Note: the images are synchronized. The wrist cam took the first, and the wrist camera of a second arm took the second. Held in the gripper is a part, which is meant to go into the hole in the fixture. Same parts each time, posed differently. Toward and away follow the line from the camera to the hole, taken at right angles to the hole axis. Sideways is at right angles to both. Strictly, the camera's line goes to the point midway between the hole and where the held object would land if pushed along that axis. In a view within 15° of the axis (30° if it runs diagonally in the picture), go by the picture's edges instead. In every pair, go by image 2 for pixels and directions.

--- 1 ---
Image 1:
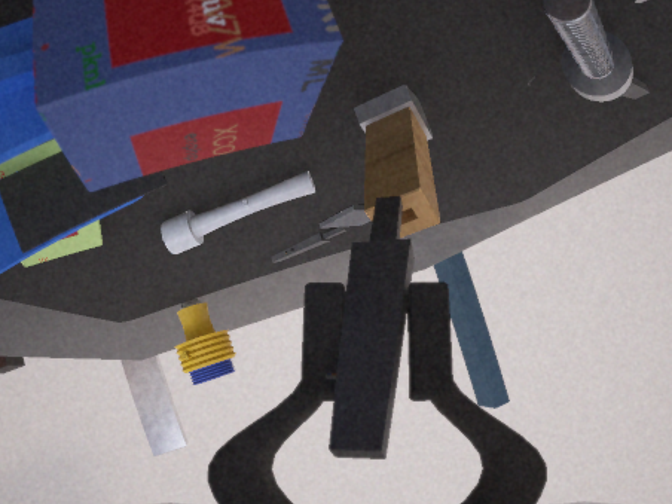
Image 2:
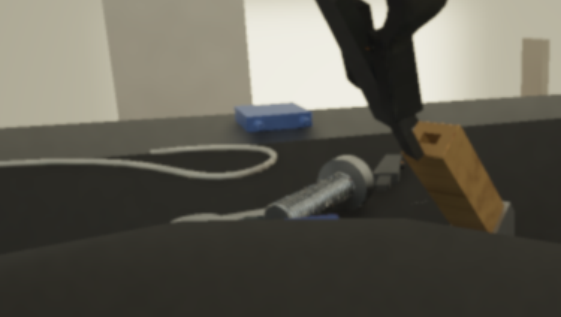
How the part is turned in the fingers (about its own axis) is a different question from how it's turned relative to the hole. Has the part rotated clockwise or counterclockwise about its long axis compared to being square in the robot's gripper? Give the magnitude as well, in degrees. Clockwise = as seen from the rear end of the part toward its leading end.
Counterclockwise, 11°

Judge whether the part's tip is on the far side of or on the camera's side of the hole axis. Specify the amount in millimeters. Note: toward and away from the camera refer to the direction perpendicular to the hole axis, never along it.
Camera's side, 5 mm

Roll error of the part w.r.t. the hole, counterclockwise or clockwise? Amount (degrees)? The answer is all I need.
Clockwise, 17°

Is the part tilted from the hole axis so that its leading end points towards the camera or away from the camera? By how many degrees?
Away, 5°

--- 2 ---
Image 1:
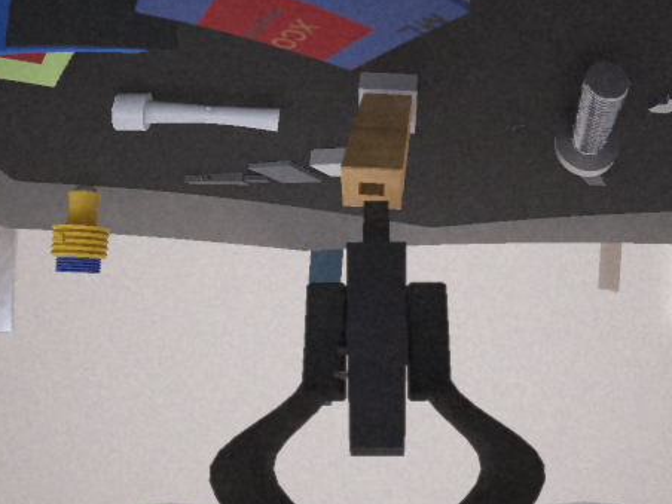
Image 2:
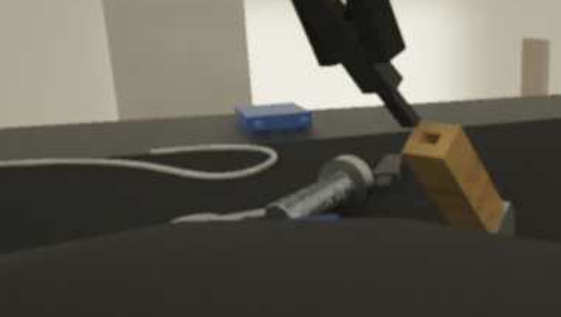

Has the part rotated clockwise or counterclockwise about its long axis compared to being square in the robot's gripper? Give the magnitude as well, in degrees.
0°

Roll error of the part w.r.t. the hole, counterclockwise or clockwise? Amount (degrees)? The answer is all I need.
0°

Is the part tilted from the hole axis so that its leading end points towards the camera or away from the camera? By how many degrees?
Towards, 5°

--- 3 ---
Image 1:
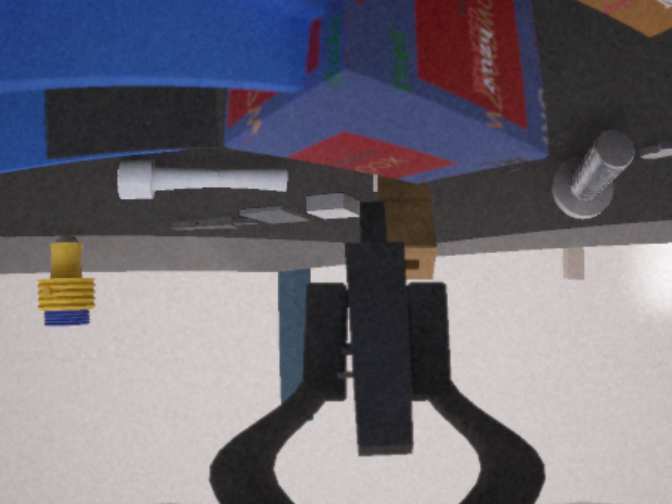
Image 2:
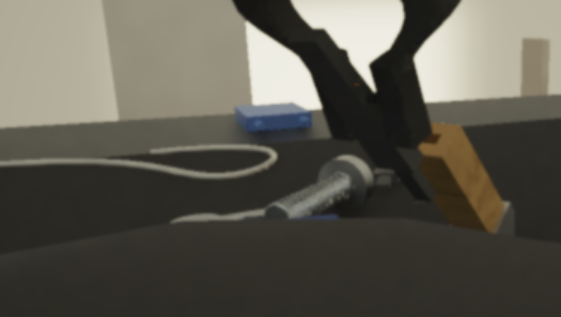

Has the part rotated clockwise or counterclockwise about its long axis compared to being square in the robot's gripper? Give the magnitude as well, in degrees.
0°

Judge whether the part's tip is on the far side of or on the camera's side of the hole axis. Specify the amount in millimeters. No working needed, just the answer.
Camera's side, 20 mm

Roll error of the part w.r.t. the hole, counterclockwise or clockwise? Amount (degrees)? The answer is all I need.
0°

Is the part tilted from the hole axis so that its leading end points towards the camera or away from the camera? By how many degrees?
Towards, 2°

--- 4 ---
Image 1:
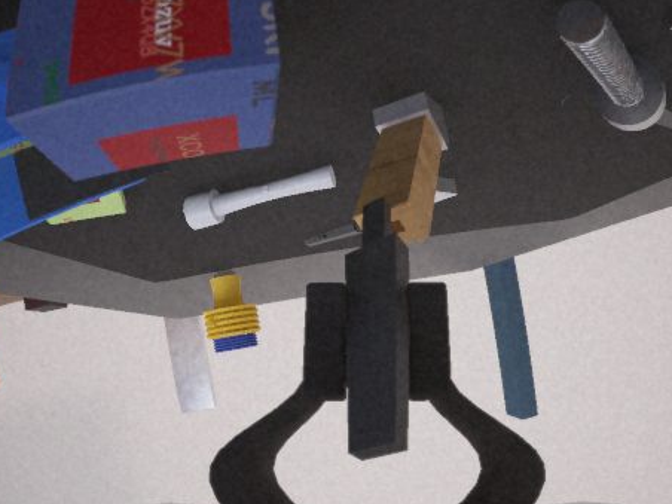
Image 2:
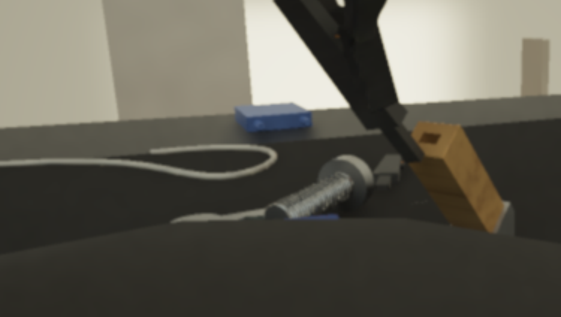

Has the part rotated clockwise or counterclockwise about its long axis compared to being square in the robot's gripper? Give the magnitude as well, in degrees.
Counterclockwise, 31°

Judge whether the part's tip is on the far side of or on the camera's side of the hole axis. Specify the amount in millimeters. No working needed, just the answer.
Camera's side, 5 mm

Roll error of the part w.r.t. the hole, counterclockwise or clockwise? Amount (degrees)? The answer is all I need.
Counterclockwise, 4°

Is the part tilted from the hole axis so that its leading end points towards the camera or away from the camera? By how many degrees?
Towards, 10°

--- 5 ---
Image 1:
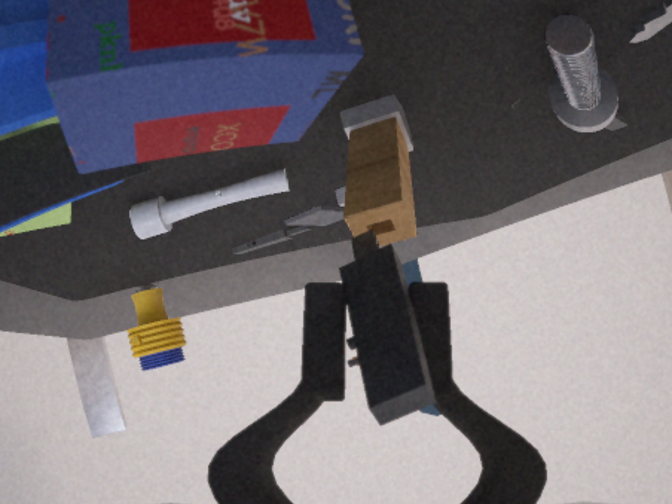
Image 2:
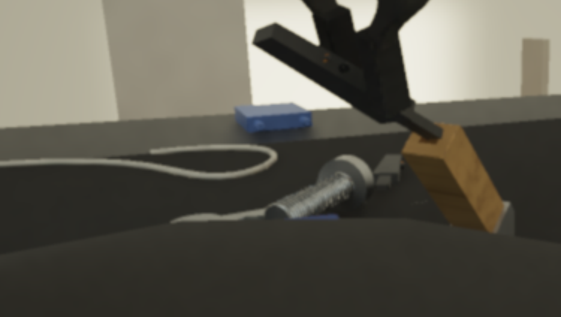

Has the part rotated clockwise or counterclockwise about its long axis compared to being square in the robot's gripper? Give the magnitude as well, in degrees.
Counterclockwise, 25°

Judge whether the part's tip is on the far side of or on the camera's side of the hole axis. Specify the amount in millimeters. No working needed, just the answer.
Camera's side, 4 mm

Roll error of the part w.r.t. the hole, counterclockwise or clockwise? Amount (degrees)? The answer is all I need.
Counterclockwise, 4°

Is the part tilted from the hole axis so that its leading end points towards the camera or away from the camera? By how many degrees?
Away, 1°

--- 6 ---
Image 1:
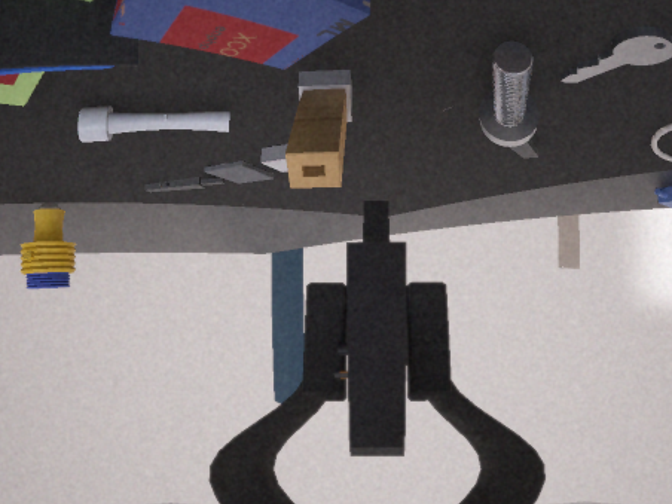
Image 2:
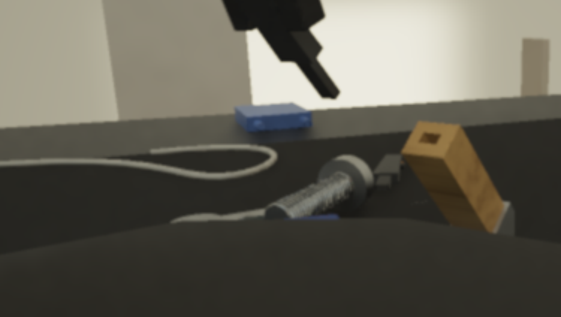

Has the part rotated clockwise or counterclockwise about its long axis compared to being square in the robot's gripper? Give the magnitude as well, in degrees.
0°

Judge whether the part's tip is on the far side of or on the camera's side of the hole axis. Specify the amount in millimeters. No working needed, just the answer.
Far side, 10 mm

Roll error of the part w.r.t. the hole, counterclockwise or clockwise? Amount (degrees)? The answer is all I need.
0°

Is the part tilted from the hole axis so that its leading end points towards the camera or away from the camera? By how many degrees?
0°
